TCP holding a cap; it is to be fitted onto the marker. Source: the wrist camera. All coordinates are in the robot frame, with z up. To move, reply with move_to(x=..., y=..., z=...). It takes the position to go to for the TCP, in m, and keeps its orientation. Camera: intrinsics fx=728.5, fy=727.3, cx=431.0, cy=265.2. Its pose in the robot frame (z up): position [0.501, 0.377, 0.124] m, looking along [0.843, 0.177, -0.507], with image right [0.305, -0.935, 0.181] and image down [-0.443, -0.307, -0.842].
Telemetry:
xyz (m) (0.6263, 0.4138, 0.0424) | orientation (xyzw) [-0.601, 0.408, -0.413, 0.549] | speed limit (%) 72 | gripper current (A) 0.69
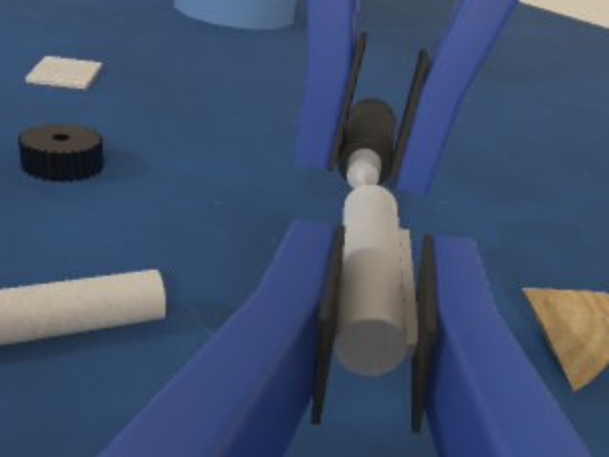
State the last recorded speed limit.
72%
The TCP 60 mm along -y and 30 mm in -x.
move_to(x=0.5963, y=0.3538, z=0.0424)
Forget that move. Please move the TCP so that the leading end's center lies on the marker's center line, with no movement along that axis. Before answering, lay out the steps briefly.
Now at (0.6263, 0.4138, 0.0424)
Move by (-0.0010, 0.0030, 0.0001)
x: 0.6263 - 0.0010 = 0.6253
y: 0.4138 + 0.0030 = 0.4168
z: 0.0424 + 0.0001 = 0.0425
So: move_to(x=0.6253, y=0.4168, z=0.0425)
